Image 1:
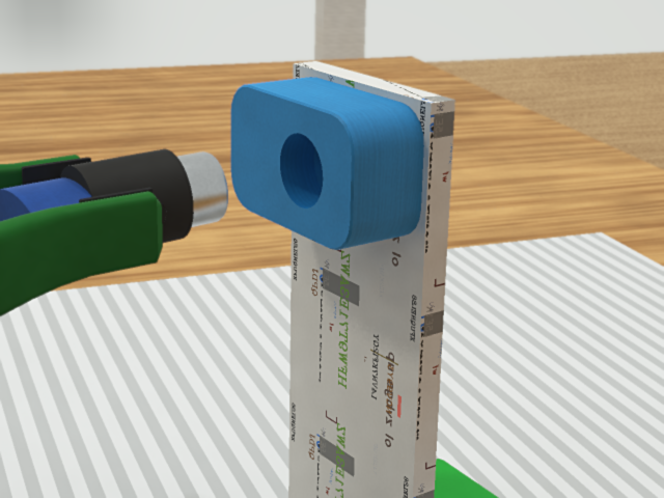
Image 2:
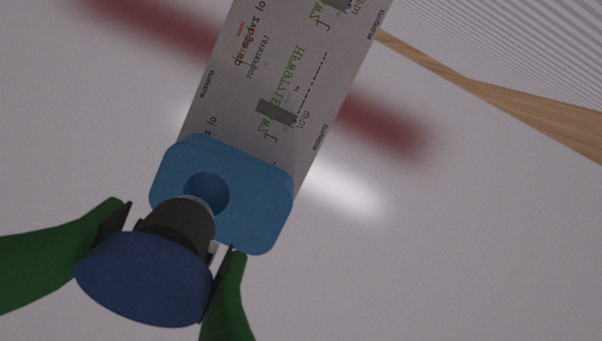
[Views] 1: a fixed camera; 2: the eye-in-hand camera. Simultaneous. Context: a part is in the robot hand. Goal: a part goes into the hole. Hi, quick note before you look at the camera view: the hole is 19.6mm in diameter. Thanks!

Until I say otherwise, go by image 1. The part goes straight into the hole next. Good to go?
Yes. It's lined up and straight, so slide it straight in.

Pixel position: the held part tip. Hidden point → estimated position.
(211, 186)

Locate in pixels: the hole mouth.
(300, 170)

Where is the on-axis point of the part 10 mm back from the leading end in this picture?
(175, 193)

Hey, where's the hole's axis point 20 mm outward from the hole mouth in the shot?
(234, 182)

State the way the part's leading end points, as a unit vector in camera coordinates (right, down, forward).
[0.82, -0.20, 0.53]

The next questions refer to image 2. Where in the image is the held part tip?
(189, 218)

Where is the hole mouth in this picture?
(206, 194)

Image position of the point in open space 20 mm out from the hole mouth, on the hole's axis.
(194, 211)

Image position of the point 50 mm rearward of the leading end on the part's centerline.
(139, 292)

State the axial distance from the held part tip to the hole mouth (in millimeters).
26.7 mm

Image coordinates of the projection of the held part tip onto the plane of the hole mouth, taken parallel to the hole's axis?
(206, 194)

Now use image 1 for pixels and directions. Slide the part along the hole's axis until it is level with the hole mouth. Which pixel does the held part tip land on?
(301, 171)
